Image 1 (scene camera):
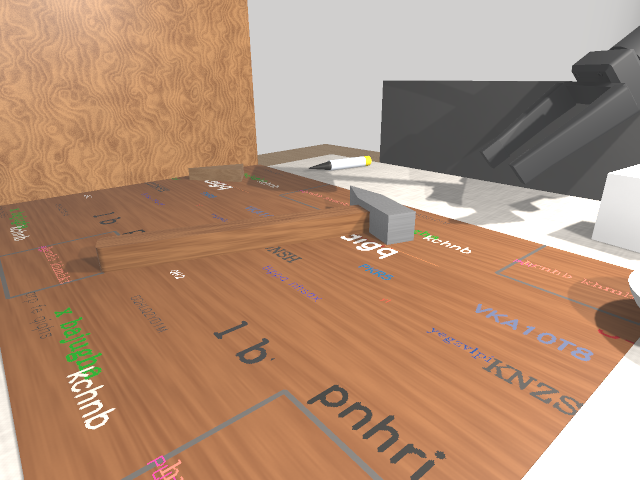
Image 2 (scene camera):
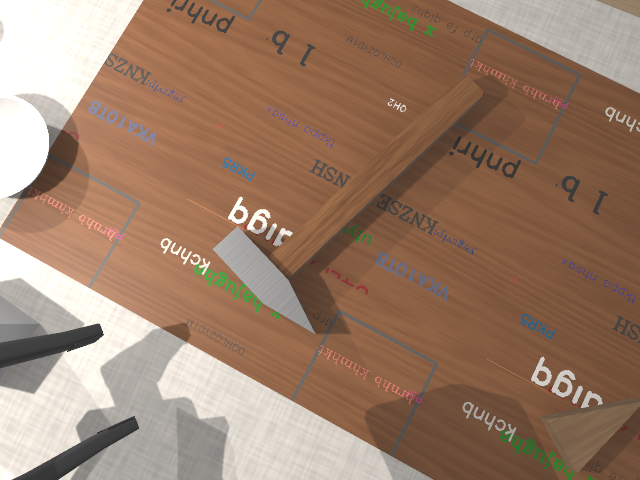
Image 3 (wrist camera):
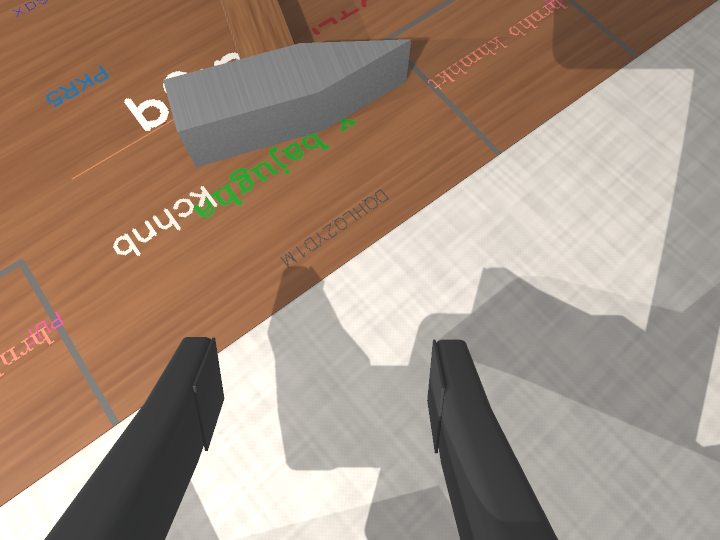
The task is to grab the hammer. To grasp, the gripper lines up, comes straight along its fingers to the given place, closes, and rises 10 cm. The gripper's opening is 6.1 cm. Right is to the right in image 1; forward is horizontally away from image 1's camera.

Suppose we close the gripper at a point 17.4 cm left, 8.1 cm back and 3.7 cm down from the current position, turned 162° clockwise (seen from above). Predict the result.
A finger hits the hammer on the way in.
